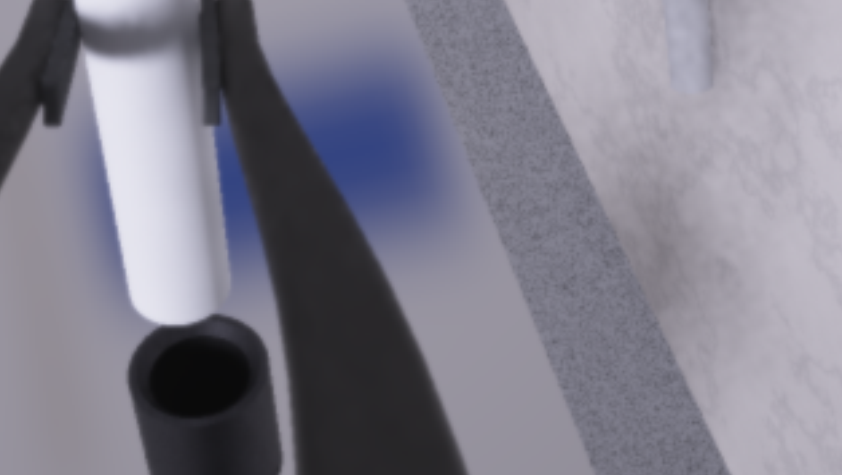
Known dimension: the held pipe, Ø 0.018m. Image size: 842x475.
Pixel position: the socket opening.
[197, 366]

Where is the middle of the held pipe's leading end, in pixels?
[180, 285]

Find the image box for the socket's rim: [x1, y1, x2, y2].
[147, 327, 248, 409]

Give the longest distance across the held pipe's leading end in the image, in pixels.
101

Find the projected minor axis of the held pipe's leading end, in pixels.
74

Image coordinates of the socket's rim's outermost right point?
[248, 356]

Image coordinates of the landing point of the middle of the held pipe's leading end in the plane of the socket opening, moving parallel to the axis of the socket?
[192, 349]

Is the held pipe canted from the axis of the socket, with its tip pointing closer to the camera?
no

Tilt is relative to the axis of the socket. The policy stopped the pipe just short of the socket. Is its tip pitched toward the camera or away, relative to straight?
Its tip is pitched away from the camera.

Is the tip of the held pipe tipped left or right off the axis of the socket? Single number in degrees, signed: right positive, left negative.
-2

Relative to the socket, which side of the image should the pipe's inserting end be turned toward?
Right

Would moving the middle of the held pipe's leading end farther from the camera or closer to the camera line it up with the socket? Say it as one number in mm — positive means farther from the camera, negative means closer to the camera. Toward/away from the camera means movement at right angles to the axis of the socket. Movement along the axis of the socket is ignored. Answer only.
-4
